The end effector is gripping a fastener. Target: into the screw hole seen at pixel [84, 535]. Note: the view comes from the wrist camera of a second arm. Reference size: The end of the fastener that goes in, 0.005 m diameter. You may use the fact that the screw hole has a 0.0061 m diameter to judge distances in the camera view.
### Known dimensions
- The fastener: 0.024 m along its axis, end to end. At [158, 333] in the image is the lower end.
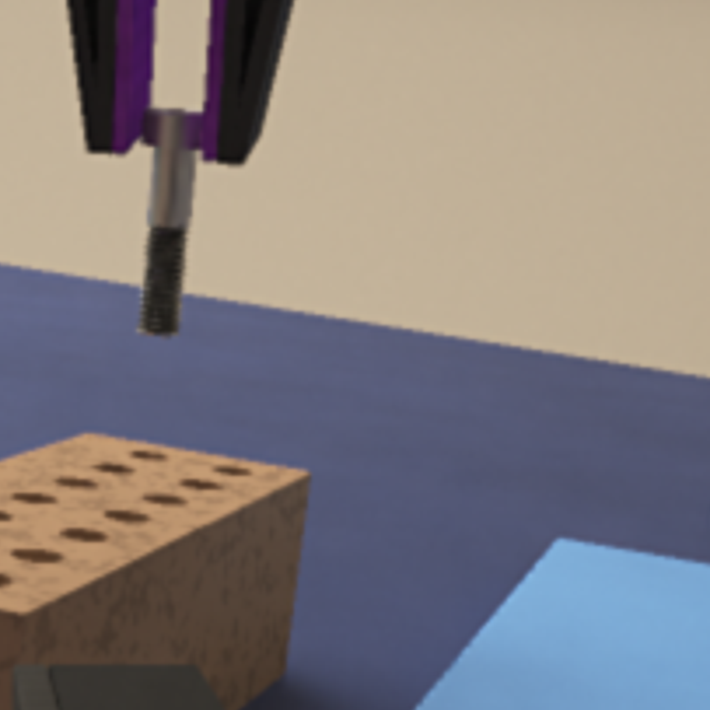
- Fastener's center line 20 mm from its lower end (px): [175, 151]
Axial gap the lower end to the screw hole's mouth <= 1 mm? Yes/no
No
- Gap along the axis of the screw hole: 24.3 mm
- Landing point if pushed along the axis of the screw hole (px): [135, 542]
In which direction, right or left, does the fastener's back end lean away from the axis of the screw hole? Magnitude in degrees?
Left, 1 degree
